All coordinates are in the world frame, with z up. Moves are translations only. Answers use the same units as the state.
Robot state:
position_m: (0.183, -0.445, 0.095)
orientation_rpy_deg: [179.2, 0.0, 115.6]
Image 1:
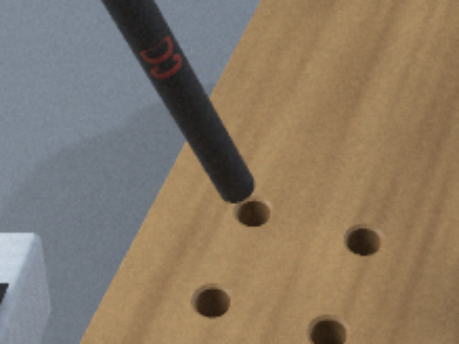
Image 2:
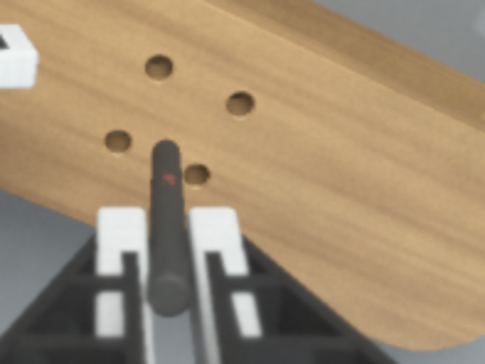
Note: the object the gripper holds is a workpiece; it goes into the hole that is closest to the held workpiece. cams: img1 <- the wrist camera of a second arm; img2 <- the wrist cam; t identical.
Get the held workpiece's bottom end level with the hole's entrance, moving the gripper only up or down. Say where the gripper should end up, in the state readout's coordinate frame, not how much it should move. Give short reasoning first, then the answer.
Now at (0.183, -0.445, 0.095)
Move by (0.000, 0.000, -0.021)
x: 0.183 + 0.000 = 0.183
y: -0.445 + 0.000 = -0.445
z: 0.095 - 0.021 = 0.074
Final answer: (0.183, -0.445, 0.074)
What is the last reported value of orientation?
[179.2, 0.0, 115.6]
